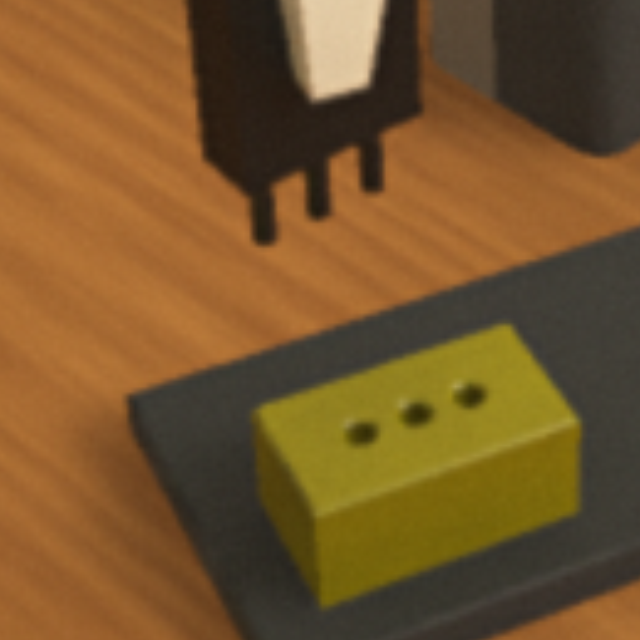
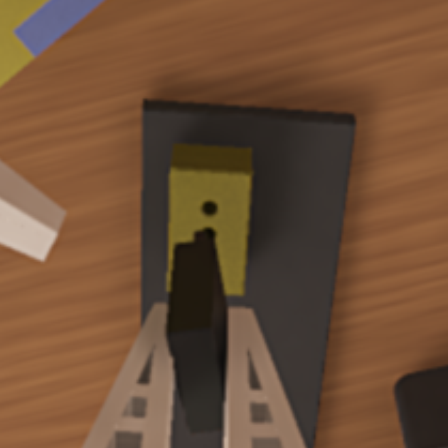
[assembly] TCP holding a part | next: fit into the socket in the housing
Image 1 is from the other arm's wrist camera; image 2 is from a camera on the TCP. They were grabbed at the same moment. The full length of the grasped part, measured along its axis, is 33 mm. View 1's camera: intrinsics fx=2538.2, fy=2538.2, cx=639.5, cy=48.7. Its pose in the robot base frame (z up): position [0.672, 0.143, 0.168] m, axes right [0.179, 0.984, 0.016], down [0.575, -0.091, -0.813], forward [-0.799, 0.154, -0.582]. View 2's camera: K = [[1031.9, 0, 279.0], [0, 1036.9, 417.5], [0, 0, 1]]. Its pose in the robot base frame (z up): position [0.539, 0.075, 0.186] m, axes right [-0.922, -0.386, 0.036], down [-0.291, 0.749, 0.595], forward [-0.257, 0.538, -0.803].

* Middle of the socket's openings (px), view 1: (414, 412)
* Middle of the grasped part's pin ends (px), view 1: (319, 212)
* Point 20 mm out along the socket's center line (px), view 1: (406, 232)
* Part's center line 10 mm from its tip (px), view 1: (311, 111)
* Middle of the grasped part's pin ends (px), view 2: (205, 265)
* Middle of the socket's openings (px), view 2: (208, 235)
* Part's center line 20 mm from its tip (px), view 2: (202, 333)
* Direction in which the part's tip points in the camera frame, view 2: [-0.04, -0.60, 0.80]
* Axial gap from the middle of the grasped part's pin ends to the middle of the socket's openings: 0.0251 m
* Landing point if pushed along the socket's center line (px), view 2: (208, 196)
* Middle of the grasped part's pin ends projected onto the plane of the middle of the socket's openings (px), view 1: (336, 443)

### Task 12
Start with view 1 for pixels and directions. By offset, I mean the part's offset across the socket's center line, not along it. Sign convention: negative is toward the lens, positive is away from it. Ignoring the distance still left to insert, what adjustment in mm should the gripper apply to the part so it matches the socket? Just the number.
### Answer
3.0

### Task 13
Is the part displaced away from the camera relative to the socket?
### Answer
No

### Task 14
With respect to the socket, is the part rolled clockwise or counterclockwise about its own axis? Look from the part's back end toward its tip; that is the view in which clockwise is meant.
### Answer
Counterclockwise

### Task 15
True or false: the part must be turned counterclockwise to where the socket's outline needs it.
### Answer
False

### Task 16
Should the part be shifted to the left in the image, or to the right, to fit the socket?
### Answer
It should be shifted to the right.

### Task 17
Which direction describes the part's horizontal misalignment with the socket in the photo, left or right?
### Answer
Left

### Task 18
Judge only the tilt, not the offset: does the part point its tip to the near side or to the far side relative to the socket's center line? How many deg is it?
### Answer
0°

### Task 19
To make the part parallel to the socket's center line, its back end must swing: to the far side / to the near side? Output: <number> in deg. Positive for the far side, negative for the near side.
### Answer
0

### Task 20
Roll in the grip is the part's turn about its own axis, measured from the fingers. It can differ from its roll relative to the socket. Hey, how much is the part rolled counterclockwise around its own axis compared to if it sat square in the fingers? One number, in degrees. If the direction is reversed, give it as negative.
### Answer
12
